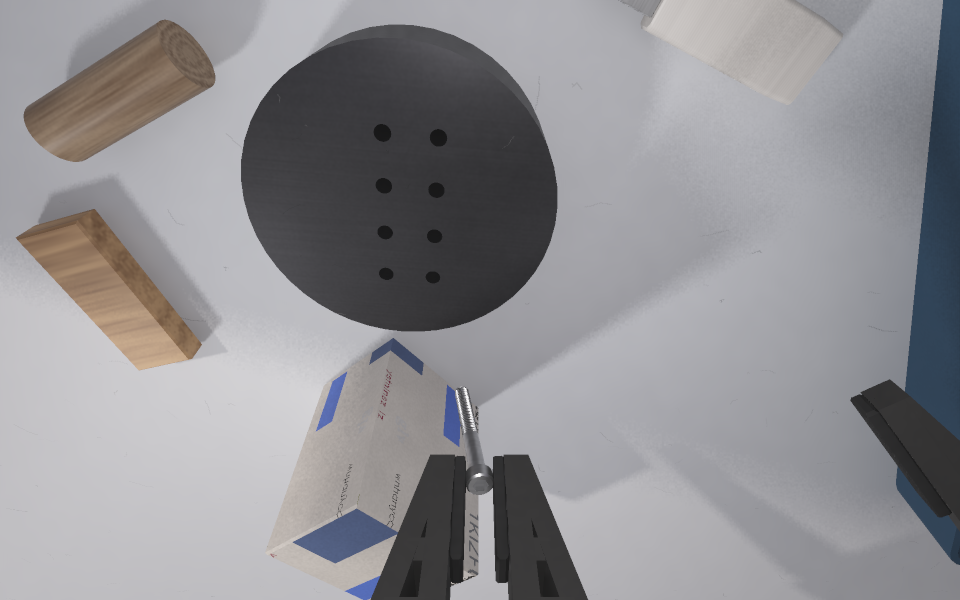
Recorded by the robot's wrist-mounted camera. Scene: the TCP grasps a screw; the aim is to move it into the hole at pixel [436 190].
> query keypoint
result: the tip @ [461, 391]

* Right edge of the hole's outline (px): [444, 191]
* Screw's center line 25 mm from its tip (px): [479, 479]
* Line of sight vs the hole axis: 24 degrees
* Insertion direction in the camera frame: [0.00, -0.59, 0.81]
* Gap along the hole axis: 30 mm
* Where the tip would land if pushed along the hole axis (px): [465, 306]
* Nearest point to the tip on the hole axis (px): [424, 260]
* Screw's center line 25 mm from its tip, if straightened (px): [457, 500]
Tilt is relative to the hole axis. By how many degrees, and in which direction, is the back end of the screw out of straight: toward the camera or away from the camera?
12°, toward the camera
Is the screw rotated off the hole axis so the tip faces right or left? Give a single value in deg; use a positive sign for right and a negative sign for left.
-7
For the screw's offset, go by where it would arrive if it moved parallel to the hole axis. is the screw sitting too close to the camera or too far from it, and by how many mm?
too far from the camera, 31 mm
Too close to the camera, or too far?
Too far.
